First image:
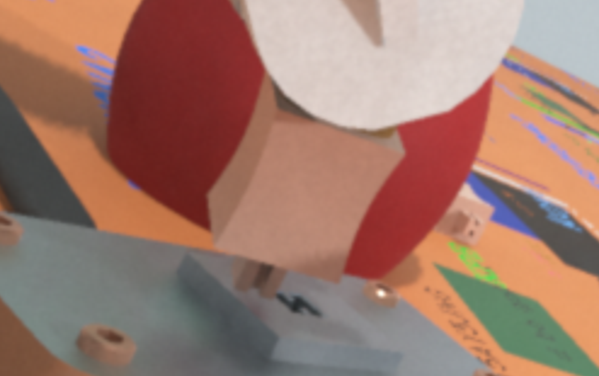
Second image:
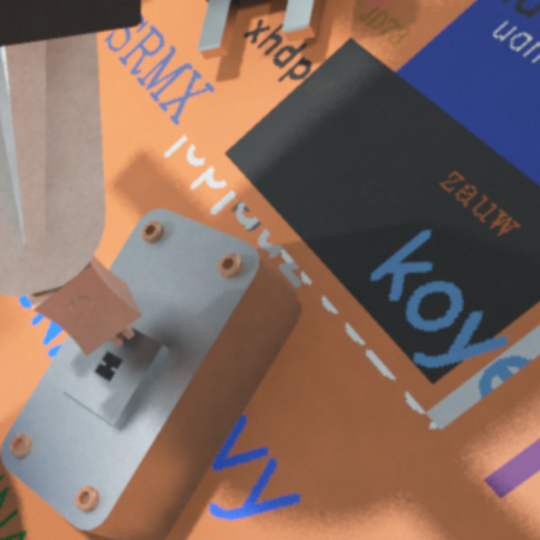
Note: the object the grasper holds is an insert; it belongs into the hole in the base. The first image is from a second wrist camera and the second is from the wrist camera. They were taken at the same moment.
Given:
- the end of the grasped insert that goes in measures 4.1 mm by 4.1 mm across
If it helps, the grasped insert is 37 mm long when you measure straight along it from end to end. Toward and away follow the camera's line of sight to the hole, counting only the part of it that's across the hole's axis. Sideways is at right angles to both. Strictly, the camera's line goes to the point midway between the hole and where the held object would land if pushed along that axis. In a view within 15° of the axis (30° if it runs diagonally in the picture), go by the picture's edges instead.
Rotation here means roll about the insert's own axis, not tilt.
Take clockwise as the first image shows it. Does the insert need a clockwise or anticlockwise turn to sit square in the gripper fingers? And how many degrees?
9 deg anticlockwise
